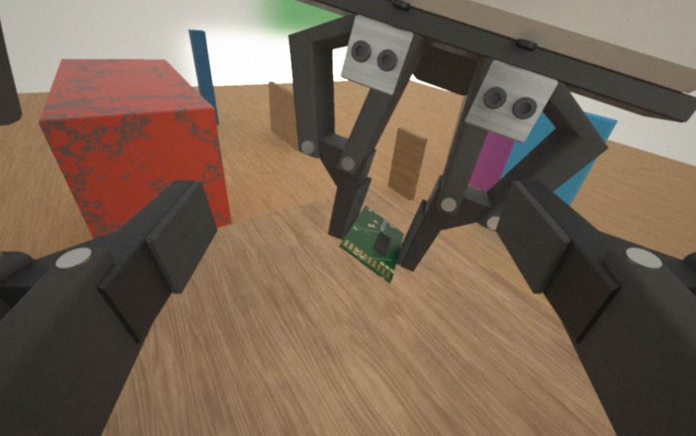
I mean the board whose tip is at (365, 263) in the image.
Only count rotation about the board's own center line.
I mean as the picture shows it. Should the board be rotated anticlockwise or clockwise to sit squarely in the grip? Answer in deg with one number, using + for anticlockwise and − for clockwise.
15.8
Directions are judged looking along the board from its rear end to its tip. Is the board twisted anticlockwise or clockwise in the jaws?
anticlockwise
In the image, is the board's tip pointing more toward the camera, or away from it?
toward
